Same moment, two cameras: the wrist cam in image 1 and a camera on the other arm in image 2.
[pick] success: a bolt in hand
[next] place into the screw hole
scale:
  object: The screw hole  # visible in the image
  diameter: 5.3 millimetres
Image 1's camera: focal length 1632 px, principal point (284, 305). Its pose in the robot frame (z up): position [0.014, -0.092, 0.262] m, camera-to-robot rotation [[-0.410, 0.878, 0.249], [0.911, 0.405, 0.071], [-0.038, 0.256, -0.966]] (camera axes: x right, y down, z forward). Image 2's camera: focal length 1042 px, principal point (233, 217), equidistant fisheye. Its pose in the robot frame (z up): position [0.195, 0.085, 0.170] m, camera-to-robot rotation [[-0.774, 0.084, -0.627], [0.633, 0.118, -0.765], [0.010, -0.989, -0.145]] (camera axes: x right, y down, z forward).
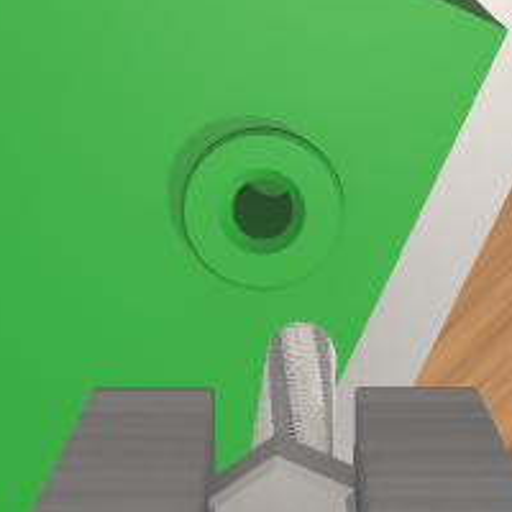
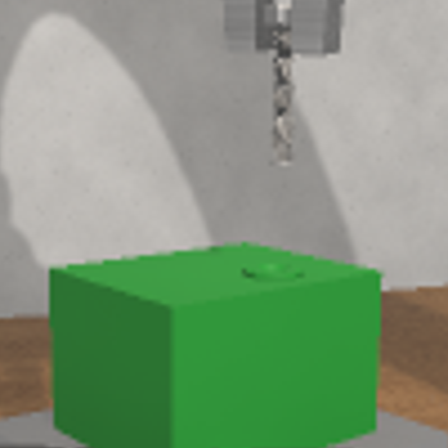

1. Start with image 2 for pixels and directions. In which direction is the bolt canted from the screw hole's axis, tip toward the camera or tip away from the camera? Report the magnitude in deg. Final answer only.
0.0 degrees
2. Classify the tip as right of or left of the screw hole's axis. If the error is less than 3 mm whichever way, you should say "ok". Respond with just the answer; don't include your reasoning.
ok
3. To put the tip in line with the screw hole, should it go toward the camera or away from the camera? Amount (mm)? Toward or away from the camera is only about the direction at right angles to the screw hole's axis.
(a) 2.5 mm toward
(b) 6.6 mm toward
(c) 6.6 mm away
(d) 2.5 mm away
c
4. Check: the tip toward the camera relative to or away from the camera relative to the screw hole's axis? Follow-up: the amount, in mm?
6.6 mm toward
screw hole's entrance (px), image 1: (261, 212)
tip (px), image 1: (301, 353)
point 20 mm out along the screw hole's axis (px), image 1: (247, 266)
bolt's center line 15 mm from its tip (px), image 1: (295, 421)
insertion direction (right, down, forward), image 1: [0.04, -0.26, 0.97]
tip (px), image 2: (282, 163)
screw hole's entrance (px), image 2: (273, 267)
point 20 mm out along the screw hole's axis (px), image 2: (275, 179)
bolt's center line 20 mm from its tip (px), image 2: (283, 70)
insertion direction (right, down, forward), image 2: [-0.01, 0.99, 0.14]
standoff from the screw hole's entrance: 24.1 mm
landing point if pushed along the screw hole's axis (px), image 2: (280, 273)
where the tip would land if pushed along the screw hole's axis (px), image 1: (309, 274)
